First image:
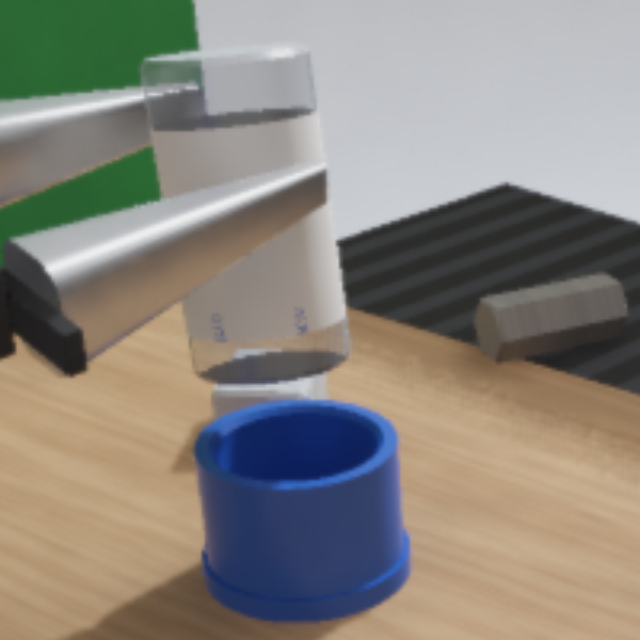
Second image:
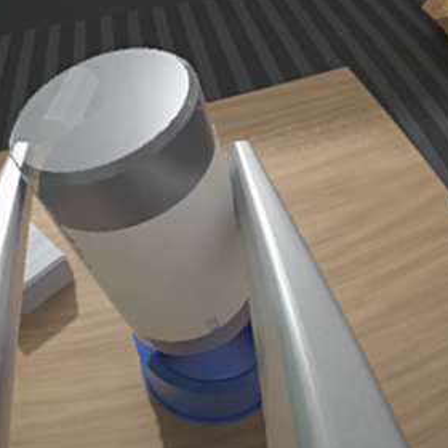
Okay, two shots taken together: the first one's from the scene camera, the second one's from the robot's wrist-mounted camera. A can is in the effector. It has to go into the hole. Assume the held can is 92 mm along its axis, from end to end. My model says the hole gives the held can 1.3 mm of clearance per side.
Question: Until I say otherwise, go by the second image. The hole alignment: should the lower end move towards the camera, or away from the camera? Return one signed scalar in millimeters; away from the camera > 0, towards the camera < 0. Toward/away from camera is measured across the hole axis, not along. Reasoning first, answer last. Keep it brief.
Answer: The second image: lower end at (192, 295), hole at (213, 318)
The first image: lower end at (273, 367), hole at (296, 441)
Let g be the gap along the axis, d the offset away from the second image's camera, and s the offset to the right in the second image
s ≈ -7.1 mm
In the second image it looks 8.8 mm out along the axis: 0.43 g + 0.9 d + 0.04 s = 8.8
In the first image it looks 23.5 mm out along the axis: 0.9 g + 0.24 d - 0.36 s = 23.5
Solving: g = 23.6 mm, d = -1.2 mm
=> 1.2
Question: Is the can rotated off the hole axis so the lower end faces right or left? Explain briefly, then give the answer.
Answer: Lower end at (192, 295)
50 mm back along its center line: (150, 212)
If it were straight, that would be at (182, 215)
The difference has a component of 32.2 px left
At about 3.47 px/mm, that's 32.2 / 3.47 = 9.3 mm
Its back end leans asin(9.3 / 50) = 11° that way, so its lower end points right
=> Right
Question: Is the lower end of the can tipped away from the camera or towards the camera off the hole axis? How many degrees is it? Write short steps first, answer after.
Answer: Lower end at (192, 295)
50 mm back along its center line: (150, 212)
If it were straight, that would be at (182, 215)
The difference has a component of 7.6 px away from the camera
At about 2.72 px/mm, that's 7.6 / 2.72 = 2.8 mm
Its back end leans asin(2.8 / 50) = 3° that way, so its lower end points towards the camera
=> 3° towards
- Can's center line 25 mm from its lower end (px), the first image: (260, 286)
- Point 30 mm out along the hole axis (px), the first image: (287, 353)
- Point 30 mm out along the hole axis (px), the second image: (211, 282)
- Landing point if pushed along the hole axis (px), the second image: (195, 322)
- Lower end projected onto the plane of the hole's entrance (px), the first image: (280, 435)
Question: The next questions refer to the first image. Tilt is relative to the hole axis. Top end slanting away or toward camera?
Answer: away
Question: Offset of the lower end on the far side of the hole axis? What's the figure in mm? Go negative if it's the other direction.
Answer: 5.4
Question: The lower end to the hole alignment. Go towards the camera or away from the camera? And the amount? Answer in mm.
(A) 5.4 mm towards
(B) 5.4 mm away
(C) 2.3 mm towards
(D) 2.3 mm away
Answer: A
